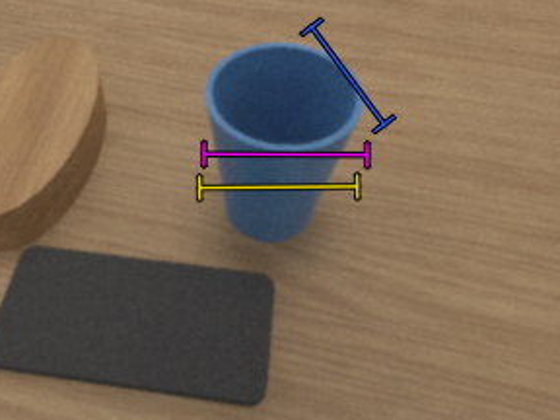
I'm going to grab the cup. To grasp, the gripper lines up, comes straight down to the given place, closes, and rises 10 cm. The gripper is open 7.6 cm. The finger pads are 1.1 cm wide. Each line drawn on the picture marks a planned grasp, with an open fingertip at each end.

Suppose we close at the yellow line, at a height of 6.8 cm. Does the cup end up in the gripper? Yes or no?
No
